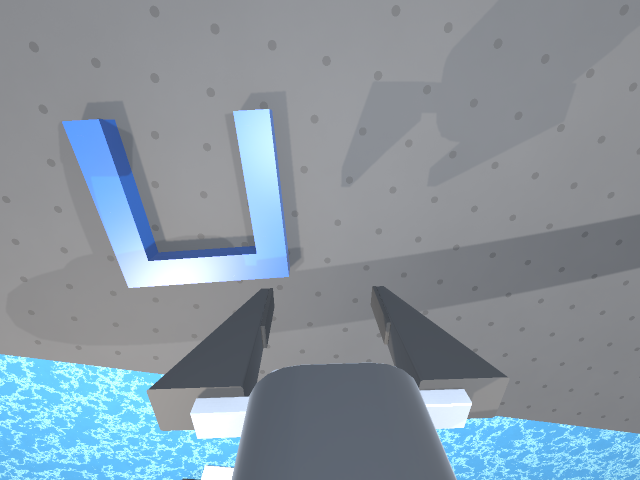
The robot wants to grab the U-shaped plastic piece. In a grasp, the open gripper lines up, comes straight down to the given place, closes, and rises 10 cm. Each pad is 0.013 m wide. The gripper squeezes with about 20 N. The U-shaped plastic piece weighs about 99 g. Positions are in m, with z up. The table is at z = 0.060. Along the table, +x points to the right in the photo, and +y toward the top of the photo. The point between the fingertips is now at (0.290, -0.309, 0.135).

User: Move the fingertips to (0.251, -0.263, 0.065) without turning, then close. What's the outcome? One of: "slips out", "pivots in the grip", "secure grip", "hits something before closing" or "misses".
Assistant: secure grip

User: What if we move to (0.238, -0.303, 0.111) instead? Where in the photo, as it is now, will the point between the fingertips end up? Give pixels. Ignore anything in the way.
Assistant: (239, 267)

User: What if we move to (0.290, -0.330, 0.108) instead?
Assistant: (320, 299)

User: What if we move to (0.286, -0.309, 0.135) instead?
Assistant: (316, 296)

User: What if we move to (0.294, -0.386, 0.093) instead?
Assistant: (325, 344)

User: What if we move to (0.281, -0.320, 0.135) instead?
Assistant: (308, 312)

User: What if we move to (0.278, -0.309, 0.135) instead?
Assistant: (301, 296)

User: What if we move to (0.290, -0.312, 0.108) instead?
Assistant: (320, 276)

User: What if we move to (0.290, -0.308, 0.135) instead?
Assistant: (322, 294)
